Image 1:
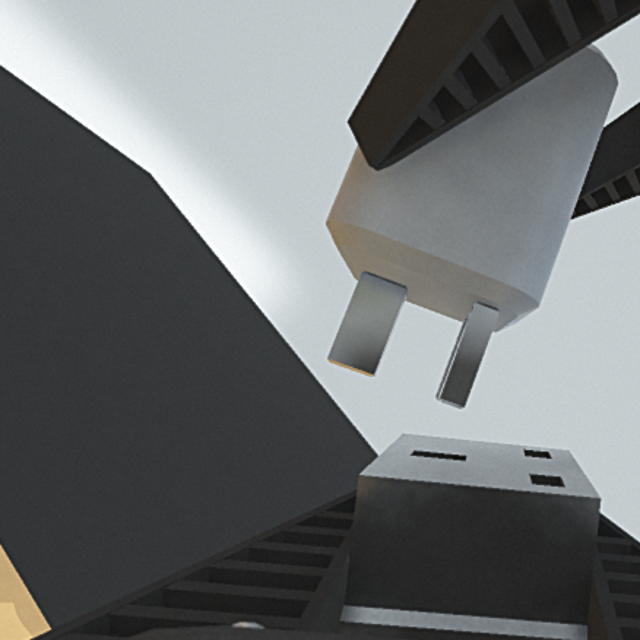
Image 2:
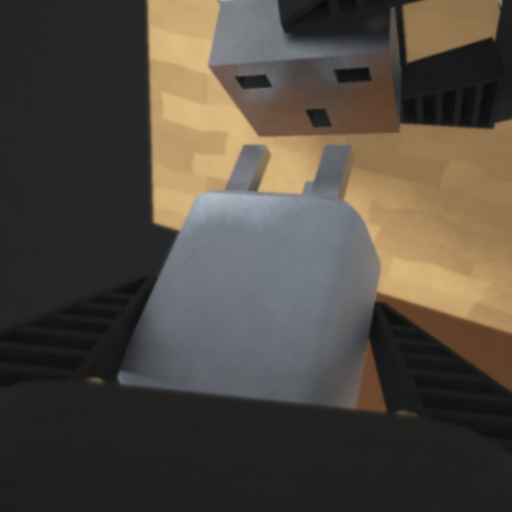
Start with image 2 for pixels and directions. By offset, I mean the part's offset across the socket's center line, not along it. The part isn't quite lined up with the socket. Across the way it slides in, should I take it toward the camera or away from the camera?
toward
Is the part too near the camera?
No
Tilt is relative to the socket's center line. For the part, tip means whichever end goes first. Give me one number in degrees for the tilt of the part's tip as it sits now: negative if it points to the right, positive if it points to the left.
-9.8°
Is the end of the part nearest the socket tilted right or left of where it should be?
right
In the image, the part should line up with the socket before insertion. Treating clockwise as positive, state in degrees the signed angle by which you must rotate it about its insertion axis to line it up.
+6.1°
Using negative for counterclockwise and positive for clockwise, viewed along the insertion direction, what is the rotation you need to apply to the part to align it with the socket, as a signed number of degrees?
+6.1°
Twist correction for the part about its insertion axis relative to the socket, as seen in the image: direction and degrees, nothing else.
clockwise 6.1°
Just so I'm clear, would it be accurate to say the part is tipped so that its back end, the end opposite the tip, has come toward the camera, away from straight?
Yes
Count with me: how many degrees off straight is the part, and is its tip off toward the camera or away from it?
11.2 degrees, away from the camera.
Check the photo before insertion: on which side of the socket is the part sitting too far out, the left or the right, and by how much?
The right, 1 mm
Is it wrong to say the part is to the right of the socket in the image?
No
